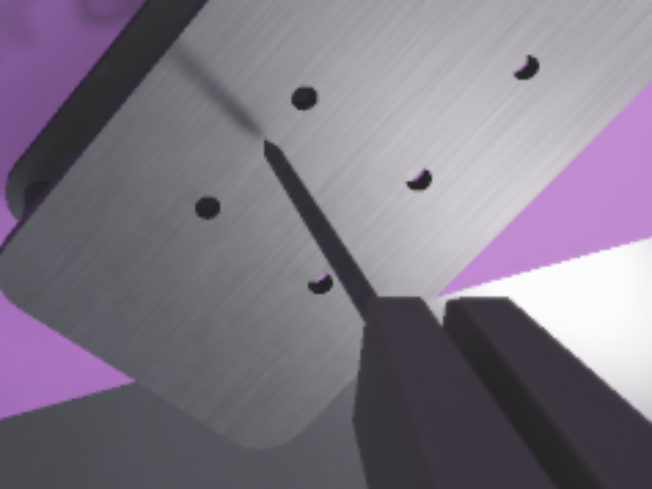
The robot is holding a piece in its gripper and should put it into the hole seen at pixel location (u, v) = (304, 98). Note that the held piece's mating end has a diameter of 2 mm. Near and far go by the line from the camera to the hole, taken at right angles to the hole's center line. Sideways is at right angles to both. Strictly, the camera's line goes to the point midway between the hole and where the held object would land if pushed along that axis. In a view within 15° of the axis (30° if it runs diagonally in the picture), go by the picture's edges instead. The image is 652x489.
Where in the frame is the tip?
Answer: [264, 140]
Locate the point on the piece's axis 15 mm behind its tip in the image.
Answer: [312, 215]
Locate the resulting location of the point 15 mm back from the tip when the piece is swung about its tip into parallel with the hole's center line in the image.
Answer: [310, 224]
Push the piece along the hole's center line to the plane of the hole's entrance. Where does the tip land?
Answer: [264, 139]
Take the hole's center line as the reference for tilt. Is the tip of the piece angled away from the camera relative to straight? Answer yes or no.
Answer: yes
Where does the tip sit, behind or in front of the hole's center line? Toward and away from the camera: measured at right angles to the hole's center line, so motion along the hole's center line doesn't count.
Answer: behind
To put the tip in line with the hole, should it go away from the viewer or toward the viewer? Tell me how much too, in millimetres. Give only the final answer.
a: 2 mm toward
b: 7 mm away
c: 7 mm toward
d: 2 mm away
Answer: a
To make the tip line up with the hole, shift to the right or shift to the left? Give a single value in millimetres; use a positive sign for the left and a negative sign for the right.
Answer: -7
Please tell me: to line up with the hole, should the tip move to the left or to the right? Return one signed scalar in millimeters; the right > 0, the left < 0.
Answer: 7
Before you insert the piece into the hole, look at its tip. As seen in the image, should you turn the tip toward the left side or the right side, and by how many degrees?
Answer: The right side, 2 degrees
